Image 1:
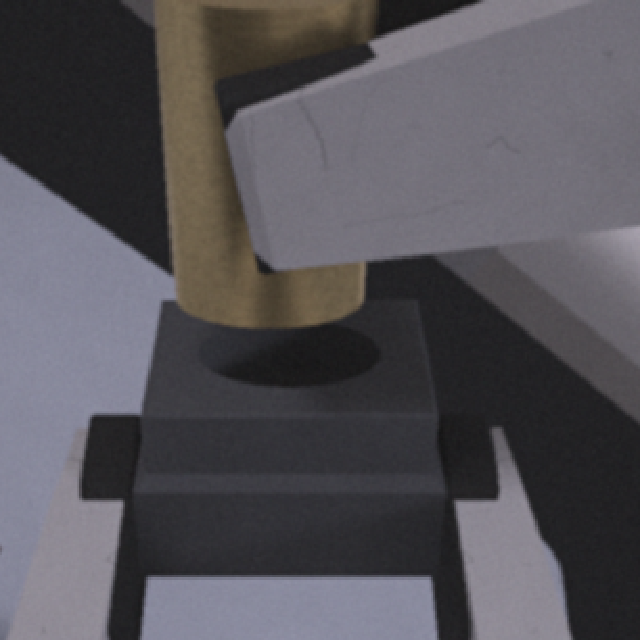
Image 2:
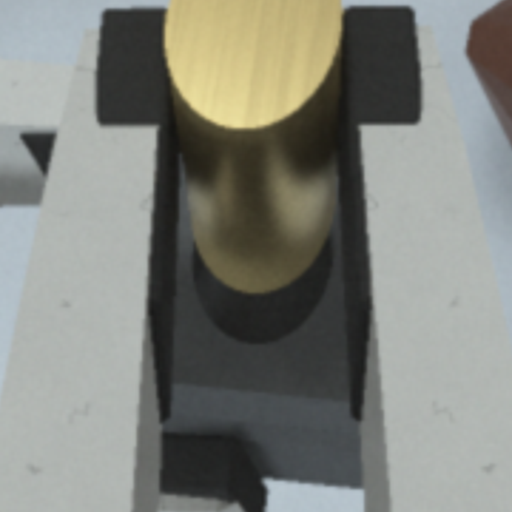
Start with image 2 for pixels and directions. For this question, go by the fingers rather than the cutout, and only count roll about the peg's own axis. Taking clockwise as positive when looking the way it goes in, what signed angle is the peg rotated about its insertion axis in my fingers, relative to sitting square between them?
8°
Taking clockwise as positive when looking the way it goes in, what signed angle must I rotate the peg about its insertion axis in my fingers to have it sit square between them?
-8°
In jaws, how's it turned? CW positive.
+8°
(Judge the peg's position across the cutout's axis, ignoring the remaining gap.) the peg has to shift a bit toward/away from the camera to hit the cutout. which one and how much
toward, 2.2 mm
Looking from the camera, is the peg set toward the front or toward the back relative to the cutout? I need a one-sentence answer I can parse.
It is set toward the back.
